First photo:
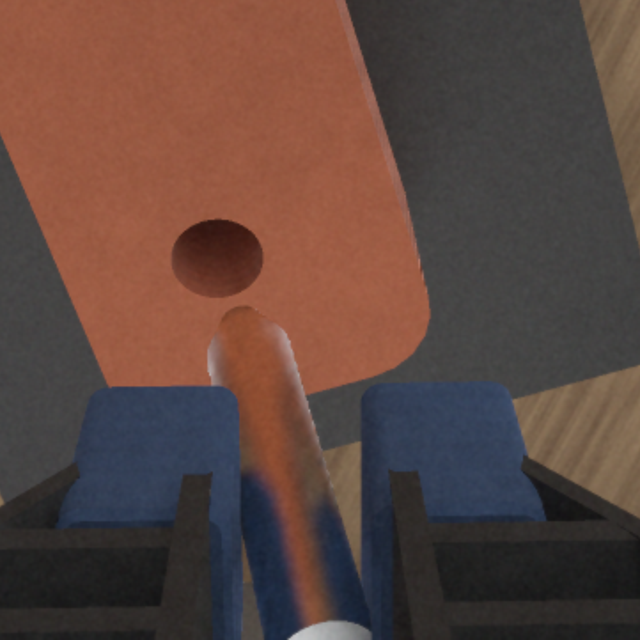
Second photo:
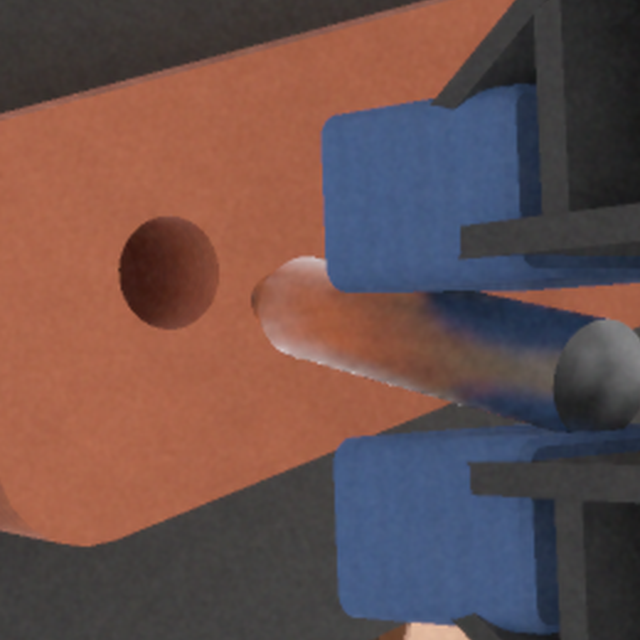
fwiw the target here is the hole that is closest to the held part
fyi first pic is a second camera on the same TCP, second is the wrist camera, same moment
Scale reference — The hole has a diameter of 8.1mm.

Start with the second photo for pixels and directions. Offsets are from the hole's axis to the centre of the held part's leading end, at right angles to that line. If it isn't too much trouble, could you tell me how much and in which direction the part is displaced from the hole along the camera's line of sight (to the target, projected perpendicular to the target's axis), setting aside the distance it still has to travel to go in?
1.5 mm away from the camera

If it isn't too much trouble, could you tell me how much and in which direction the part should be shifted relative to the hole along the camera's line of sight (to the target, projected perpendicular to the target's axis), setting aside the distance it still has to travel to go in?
1.5 mm toward the camera
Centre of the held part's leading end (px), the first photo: [241, 323]
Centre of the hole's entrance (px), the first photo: [217, 259]
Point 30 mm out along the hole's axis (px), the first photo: [216, 507]
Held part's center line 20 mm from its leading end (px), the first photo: [285, 500]
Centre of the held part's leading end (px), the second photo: [272, 299]
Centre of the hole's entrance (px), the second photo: [169, 272]
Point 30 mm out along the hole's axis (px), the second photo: [414, 264]
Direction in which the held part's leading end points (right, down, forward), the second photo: [-0.56, -0.12, 0.82]
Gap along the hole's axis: 11.5 mm
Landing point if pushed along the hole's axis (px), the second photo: [188, 300]
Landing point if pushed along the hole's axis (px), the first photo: [239, 243]

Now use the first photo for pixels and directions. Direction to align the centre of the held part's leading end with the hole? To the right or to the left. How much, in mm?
1.9 mm left

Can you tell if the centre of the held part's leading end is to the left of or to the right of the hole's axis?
Right
